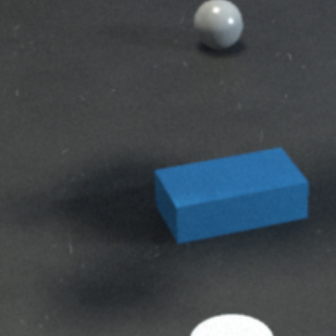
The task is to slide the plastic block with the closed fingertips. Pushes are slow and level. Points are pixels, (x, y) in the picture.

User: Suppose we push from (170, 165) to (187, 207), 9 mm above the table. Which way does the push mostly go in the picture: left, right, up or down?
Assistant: down

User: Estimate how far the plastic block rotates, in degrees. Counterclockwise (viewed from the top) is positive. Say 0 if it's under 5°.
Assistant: 32
